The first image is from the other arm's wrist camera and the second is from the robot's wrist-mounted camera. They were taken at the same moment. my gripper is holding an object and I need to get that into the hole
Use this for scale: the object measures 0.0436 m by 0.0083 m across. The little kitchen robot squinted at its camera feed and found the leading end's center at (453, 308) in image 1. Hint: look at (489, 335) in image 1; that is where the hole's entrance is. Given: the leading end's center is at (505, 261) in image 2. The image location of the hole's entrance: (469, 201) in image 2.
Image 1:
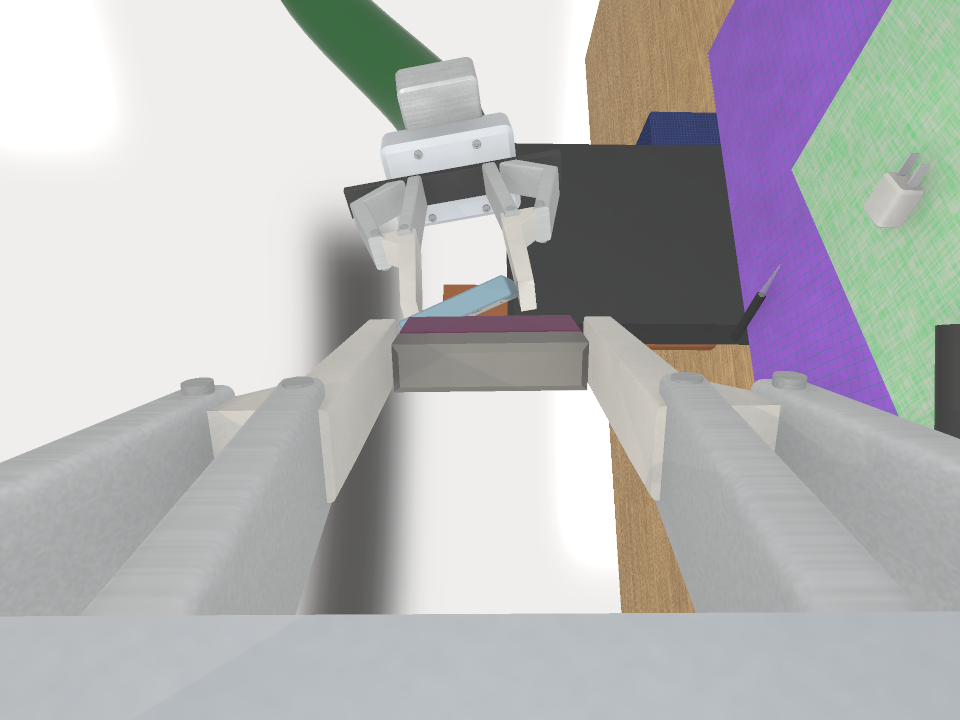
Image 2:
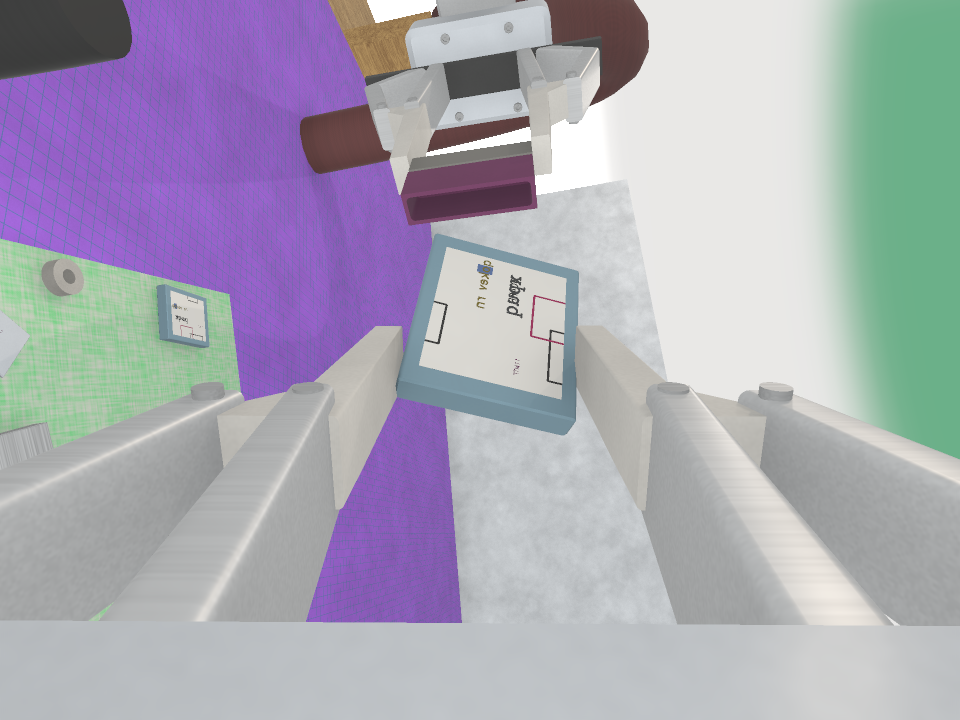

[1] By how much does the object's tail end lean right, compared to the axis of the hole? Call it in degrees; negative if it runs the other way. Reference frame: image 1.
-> +7

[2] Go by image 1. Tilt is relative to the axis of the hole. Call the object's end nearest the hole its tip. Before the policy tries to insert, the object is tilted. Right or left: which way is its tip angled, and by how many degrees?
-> Left, 7 degrees

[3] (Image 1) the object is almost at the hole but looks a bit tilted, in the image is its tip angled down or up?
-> its tip is angled up.

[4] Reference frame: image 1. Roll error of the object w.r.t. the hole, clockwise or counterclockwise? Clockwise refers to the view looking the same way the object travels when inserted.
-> clockwise

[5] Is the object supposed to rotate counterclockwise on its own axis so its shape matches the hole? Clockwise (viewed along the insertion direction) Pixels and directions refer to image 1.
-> yes

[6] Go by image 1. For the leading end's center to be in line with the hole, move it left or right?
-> right

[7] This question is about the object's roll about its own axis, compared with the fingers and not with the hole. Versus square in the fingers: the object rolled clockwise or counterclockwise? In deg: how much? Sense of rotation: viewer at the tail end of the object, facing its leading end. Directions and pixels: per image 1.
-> clockwise, 14°
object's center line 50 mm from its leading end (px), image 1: (472, 307)
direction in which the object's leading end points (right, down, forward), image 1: [-0.13, 0.10, -0.99]
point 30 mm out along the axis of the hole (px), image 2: (464, 243)
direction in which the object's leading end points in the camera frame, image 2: [0.12, -0.78, 0.62]
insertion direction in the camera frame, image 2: [0.04, -0.65, 0.76]
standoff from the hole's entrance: 43.9 mm
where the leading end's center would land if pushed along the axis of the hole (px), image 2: (505, 196)
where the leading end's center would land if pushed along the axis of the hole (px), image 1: (445, 335)

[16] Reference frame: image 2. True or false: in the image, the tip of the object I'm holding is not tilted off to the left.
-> True

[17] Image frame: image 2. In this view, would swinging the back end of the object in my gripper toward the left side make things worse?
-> Yes
